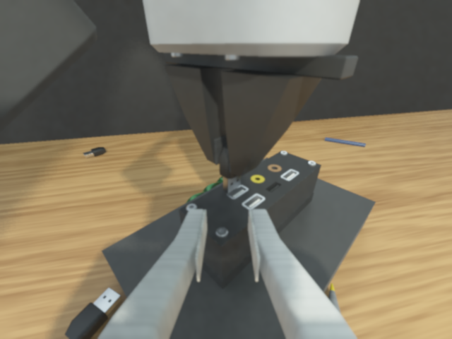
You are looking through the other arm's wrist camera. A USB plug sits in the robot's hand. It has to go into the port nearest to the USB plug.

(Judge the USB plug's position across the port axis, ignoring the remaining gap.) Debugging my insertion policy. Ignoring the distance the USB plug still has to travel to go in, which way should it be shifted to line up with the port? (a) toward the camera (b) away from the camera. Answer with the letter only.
a

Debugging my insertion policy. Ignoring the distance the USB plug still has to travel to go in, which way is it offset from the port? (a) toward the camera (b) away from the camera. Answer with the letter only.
b

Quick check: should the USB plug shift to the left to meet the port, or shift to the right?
It should shift to the right.
